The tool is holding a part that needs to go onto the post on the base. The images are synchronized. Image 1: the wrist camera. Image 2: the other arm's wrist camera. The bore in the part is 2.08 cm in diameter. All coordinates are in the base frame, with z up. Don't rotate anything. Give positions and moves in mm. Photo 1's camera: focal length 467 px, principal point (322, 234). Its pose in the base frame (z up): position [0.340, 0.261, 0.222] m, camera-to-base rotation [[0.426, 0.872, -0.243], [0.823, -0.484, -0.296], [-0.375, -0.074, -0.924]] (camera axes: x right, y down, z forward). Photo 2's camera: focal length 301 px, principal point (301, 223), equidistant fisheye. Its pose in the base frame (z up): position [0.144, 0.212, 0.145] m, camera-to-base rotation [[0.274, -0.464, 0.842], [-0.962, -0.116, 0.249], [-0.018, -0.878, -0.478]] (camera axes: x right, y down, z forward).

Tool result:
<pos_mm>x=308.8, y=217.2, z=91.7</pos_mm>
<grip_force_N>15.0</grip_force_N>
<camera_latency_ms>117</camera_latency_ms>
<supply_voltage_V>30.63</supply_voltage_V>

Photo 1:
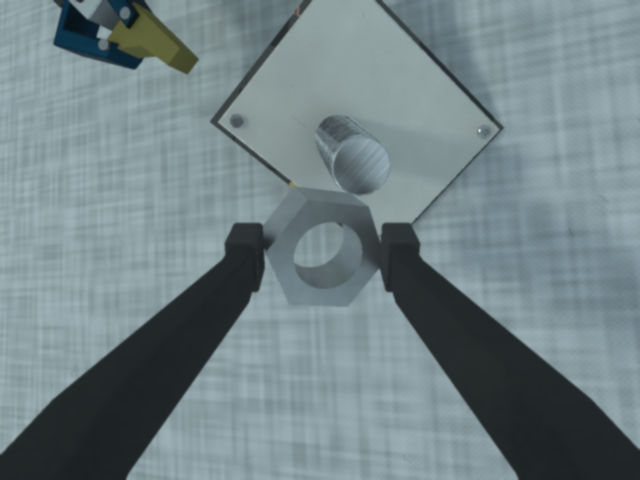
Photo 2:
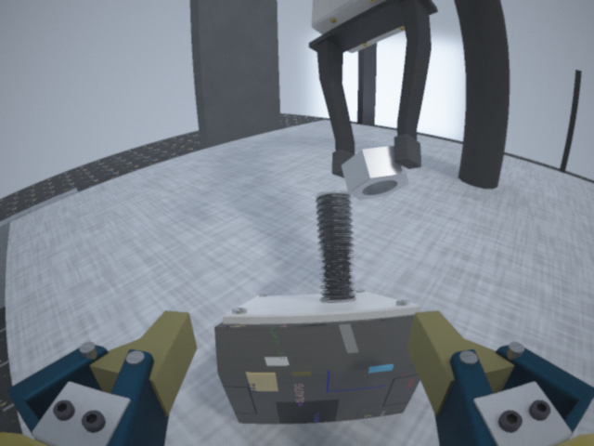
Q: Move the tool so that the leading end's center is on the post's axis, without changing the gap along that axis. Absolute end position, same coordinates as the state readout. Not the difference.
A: x=298.8, y=242.2, z=93.1
